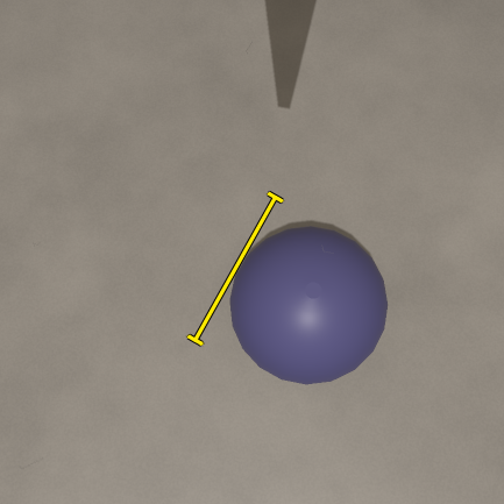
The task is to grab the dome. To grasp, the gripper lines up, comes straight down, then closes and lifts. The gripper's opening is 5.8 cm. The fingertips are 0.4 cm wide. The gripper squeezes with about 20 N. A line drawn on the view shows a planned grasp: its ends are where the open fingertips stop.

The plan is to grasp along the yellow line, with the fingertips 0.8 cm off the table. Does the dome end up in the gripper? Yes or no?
No
